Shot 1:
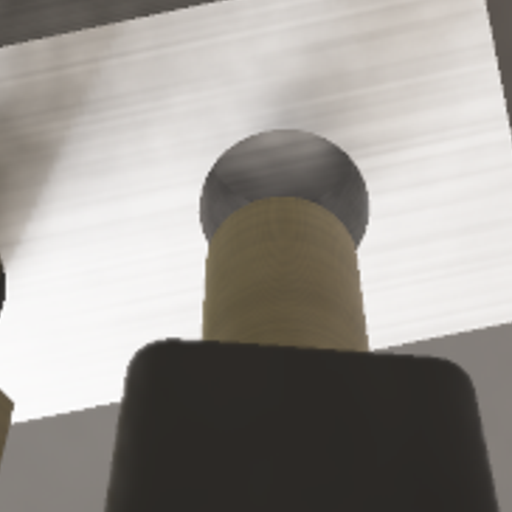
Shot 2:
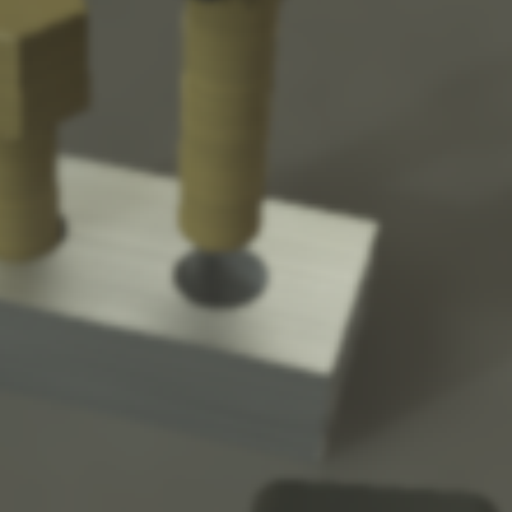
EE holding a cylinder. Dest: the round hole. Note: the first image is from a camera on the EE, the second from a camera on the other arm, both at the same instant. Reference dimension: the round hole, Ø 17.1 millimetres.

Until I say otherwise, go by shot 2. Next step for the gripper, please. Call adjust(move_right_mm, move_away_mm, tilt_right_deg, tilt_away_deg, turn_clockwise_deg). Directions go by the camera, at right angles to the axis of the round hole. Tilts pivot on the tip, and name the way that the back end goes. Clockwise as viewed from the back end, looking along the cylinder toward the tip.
adjust(0.7, 0.5, 0, 0, 0)
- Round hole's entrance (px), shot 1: (284, 209)
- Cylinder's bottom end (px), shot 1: (281, 268)
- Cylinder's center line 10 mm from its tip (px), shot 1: (283, 314)
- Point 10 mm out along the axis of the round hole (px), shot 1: (286, 250)
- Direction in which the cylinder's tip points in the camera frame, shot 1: [-0.01, -0.26, 0.97]
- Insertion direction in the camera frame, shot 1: [-0.01, -0.26, 0.97]
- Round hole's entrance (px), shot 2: (221, 275)
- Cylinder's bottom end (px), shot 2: (219, 223)
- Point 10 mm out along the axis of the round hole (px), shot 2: (223, 232)
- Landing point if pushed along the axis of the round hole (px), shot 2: (216, 277)
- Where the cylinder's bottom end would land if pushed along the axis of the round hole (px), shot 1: (280, 216)
